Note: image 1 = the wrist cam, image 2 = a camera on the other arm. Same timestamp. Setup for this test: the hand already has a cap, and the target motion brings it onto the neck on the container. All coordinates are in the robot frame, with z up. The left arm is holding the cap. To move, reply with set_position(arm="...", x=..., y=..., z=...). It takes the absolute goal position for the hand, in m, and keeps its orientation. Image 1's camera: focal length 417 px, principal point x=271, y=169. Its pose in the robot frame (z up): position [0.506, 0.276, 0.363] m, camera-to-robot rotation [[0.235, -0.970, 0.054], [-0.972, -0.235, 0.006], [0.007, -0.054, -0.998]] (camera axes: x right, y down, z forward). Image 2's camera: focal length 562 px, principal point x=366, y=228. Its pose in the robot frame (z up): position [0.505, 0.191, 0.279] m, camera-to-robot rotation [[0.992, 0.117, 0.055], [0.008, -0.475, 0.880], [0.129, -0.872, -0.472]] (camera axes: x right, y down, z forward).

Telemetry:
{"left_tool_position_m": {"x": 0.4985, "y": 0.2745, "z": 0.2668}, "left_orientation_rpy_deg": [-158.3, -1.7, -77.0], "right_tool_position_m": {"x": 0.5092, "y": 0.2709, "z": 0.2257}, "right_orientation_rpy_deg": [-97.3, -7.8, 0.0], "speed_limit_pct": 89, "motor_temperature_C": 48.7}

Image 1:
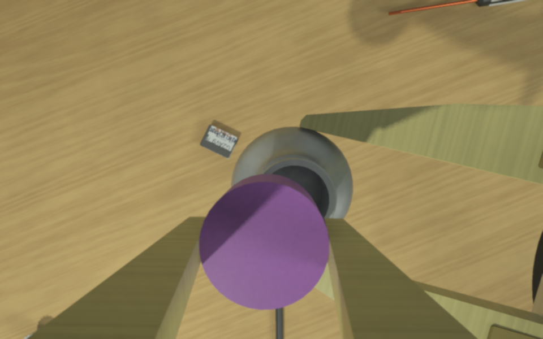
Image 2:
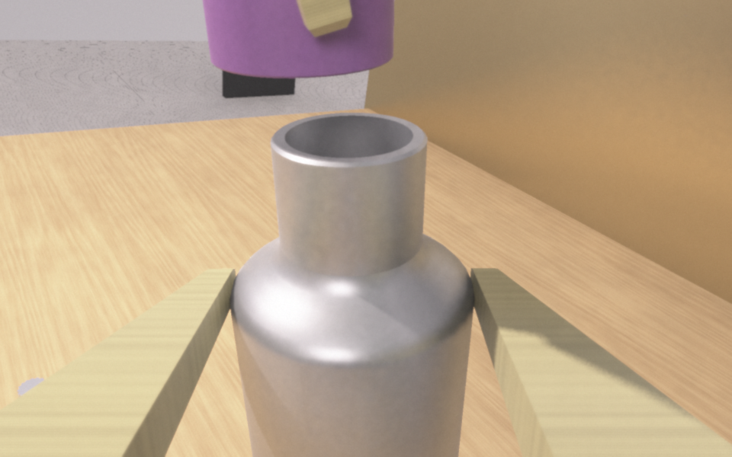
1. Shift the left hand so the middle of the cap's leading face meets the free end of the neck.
set_position(arm="left", x=0.5064, y=0.2690, z=0.2579)

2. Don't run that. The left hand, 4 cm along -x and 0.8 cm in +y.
set_position(arm="left", x=0.4585, y=0.2825, z=0.2668)
